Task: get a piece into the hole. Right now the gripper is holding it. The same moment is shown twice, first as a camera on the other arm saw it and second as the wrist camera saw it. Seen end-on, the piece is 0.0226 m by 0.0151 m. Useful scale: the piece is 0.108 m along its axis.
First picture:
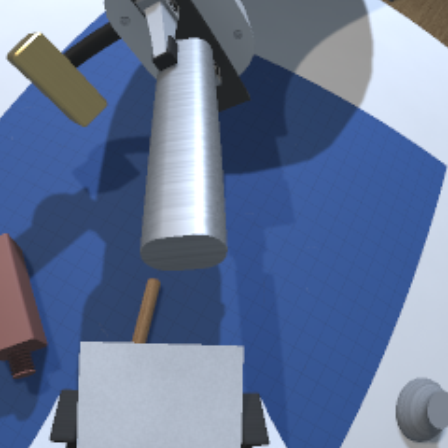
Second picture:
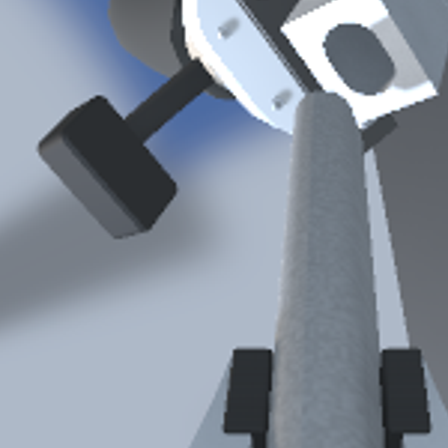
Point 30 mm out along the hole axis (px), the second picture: (332, 119)
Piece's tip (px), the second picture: (328, 129)

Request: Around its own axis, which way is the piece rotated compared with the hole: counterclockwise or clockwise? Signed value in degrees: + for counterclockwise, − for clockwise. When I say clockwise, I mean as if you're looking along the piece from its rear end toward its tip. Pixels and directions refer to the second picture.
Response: -13

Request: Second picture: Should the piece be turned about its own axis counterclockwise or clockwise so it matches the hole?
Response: Counterclockwise
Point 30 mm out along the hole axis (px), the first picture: (165, 240)
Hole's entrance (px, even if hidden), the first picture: (162, 349)
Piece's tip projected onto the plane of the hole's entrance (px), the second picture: (350, 81)

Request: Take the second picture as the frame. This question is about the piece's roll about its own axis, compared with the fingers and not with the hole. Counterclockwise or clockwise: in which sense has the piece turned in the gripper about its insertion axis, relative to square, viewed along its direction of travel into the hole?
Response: Counterclockwise

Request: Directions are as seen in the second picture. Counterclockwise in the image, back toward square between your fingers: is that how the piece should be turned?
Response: No
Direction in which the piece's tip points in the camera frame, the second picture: [0.00, -0.63, 0.77]
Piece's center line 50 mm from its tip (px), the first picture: (185, 132)
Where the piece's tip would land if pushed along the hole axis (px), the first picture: (181, 348)

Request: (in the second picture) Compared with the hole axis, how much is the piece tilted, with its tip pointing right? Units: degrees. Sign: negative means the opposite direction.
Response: -11
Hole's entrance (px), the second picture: (359, 60)

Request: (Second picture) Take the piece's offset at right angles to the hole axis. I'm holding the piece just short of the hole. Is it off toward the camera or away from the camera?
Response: It's off away from the camera.

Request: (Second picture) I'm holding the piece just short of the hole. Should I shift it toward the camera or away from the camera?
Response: I should shift it toward the camera.

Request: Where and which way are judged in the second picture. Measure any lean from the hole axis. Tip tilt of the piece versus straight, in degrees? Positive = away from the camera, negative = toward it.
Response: +13°
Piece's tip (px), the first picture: (183, 253)

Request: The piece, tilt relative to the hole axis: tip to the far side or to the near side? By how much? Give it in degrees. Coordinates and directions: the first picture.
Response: Near side, 17°
